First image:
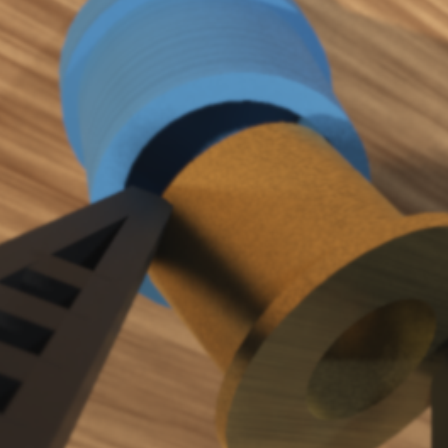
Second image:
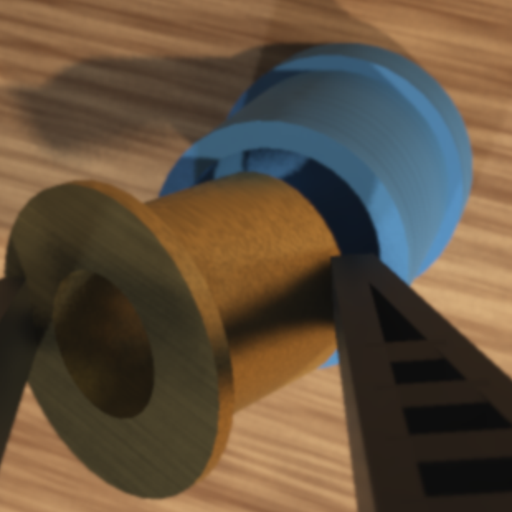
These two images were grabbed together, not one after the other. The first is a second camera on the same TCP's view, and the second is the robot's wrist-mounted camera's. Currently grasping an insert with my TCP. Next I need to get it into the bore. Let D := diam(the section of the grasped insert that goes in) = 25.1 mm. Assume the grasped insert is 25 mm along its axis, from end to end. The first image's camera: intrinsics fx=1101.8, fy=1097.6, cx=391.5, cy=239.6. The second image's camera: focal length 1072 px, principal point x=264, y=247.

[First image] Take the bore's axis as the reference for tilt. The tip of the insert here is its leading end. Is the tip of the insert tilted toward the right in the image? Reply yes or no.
no

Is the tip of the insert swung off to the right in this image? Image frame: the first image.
No.

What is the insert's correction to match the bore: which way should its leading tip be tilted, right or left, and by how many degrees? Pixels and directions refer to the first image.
Right, 17 degrees

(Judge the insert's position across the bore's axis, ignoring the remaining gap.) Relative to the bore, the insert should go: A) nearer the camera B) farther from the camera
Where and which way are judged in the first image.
B

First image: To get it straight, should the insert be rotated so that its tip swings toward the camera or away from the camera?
Away from the camera

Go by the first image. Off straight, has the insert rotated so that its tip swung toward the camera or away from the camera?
Toward the camera

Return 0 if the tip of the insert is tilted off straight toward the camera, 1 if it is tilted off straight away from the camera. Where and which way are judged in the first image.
0
